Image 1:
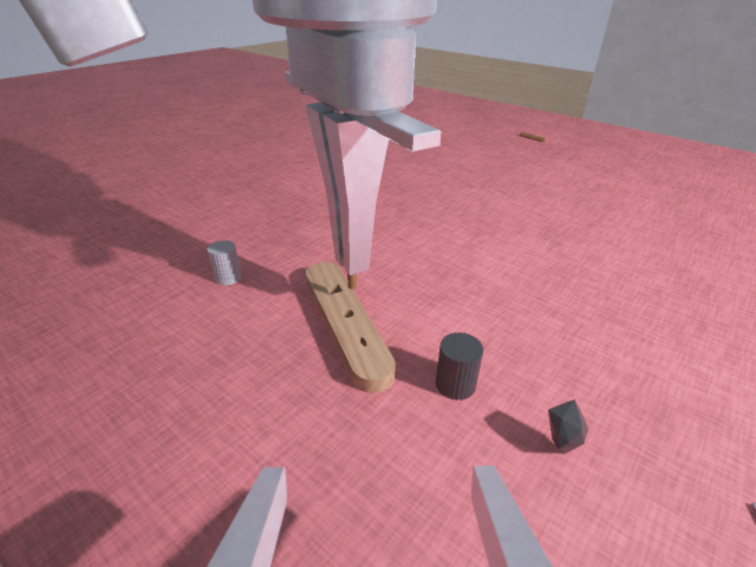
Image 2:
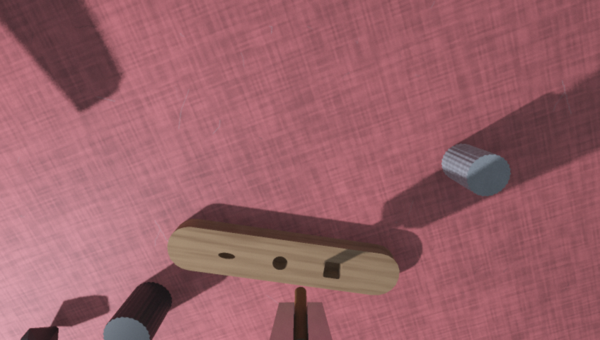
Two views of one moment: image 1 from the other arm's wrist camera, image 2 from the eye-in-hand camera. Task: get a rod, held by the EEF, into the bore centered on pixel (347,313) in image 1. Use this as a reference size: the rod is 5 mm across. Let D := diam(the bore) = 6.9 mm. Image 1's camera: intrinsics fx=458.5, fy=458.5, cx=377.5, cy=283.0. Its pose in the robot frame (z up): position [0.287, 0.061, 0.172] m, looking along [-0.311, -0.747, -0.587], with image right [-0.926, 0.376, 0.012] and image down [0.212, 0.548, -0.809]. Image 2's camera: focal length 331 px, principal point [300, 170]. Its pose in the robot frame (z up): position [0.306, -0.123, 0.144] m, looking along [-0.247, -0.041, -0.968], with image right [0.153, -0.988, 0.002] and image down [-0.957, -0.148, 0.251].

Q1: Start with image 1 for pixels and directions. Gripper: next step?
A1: Shift the rod 3 mm left and 12 mm closer to the camera. Then guide it straight in.
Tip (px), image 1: [352, 286]
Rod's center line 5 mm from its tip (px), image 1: [352, 279]
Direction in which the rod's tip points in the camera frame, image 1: [-0.01, 0.81, 0.59]
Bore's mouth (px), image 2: [279, 263]
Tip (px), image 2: [300, 291]
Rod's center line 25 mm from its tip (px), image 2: [300, 334]
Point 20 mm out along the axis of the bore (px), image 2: [277, 289]
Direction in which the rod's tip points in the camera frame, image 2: [0.00, -0.25, 0.97]
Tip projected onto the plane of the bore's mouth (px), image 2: [300, 278]
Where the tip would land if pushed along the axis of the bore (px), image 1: [352, 300]
